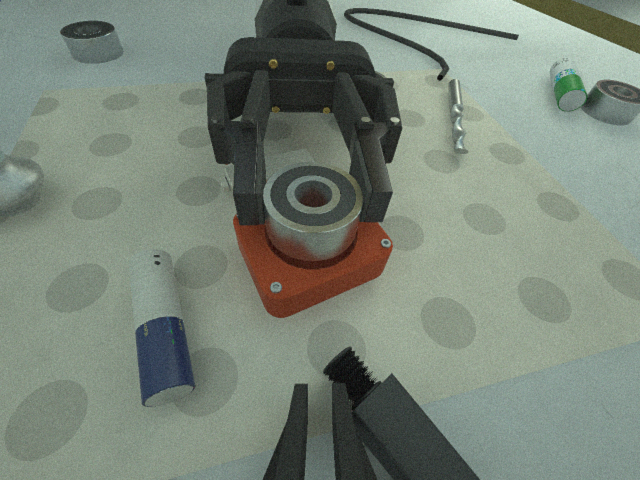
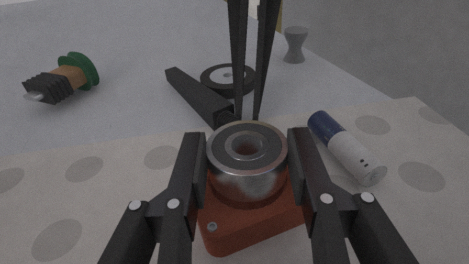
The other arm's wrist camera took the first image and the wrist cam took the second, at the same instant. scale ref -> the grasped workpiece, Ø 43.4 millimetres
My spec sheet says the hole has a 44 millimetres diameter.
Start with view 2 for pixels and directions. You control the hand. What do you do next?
It's lined up and straight, so slide it straight in.
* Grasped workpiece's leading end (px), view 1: [311, 223]
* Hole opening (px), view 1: [311, 230]
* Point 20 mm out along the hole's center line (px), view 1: [313, 201]
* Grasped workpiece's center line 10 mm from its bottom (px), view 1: [312, 209]
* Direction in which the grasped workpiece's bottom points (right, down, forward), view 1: [-0.06, 0.61, 0.79]
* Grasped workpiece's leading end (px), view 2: [247, 170]
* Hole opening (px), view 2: [247, 176]
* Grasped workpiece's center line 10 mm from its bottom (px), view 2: [247, 157]
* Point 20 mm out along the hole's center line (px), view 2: [246, 151]
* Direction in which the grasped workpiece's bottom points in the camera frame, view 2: [0.06, 0.78, 0.63]
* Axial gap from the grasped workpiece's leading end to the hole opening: 5 mm
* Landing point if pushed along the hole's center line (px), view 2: [247, 176]
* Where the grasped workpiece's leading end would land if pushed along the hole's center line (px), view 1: [311, 230]
